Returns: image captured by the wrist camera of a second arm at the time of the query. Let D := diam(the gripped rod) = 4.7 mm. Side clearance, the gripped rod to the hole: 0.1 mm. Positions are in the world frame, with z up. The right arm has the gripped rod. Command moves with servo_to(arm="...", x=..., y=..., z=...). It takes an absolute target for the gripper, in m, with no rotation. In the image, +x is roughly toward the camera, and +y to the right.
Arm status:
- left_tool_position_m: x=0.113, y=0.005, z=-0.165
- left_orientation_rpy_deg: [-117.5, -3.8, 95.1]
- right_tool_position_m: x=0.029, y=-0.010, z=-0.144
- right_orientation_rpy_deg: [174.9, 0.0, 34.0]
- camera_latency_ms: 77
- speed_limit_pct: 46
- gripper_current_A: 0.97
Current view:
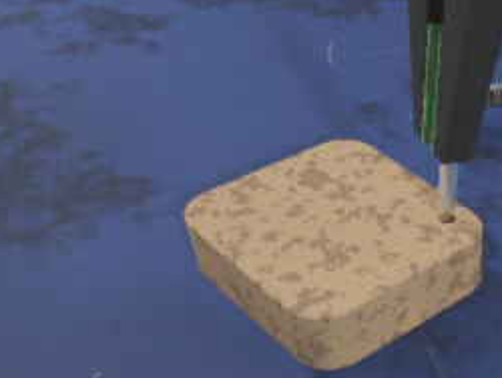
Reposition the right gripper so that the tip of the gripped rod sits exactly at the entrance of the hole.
servo_to(arm="right", x=0.030, y=-0.010, z=-0.147)

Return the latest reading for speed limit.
46%
